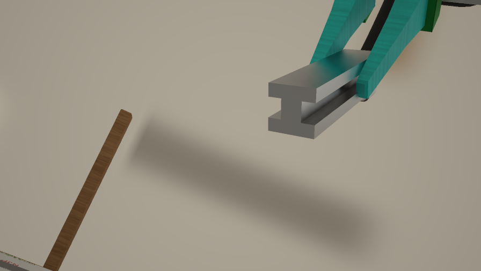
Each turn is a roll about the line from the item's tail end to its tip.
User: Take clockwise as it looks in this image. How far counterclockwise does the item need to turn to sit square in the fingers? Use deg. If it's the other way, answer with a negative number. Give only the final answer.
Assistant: -6
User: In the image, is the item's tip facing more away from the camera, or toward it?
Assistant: toward
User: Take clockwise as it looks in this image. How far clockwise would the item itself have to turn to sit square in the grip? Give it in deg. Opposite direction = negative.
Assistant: +6
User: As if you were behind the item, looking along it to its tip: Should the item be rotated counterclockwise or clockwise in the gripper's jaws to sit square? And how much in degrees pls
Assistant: 6 degrees counterclockwise
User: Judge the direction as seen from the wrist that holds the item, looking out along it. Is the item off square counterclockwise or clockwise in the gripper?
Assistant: clockwise
